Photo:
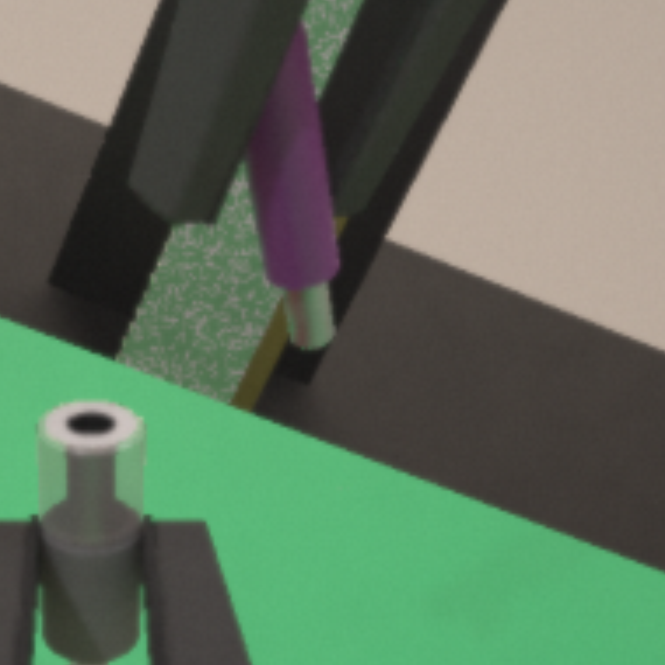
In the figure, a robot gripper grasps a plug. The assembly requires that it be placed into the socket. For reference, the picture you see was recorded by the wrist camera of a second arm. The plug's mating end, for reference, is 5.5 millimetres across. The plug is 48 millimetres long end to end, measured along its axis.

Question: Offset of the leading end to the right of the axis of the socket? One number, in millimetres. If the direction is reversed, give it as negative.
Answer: 26
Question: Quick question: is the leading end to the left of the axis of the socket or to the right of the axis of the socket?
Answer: Right
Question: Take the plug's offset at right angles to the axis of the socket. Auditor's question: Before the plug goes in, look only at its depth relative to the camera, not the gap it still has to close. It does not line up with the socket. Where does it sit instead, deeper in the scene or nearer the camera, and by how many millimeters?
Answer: Deeper in the scene, 24 mm
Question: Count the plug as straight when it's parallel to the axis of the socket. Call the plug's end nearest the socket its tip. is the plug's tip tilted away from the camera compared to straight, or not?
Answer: yes
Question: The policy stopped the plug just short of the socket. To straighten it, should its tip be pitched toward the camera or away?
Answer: Its tip should be pitched toward the camera.
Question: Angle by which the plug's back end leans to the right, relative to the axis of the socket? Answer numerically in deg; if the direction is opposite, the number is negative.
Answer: -13
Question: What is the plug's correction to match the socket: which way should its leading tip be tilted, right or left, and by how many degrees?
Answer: Left, 13 degrees
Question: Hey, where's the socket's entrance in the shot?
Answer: (91, 424)
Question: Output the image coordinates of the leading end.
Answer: (313, 339)
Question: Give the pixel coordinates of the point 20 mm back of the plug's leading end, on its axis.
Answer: (291, 205)
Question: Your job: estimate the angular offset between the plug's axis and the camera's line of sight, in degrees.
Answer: 53°
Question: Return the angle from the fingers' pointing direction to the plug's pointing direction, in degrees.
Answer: 32°
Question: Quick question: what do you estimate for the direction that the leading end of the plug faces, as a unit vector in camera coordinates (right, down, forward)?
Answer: [0.24, 0.78, 0.58]
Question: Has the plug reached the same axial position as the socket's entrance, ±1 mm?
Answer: Yes
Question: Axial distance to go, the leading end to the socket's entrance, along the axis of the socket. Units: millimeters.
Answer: 1 mm
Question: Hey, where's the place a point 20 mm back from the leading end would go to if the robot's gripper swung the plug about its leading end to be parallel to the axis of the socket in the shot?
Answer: (327, 188)
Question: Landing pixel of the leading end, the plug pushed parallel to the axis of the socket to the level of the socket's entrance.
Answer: (312, 344)
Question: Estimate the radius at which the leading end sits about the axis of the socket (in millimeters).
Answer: 35 mm
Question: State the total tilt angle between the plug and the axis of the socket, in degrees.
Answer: 17°
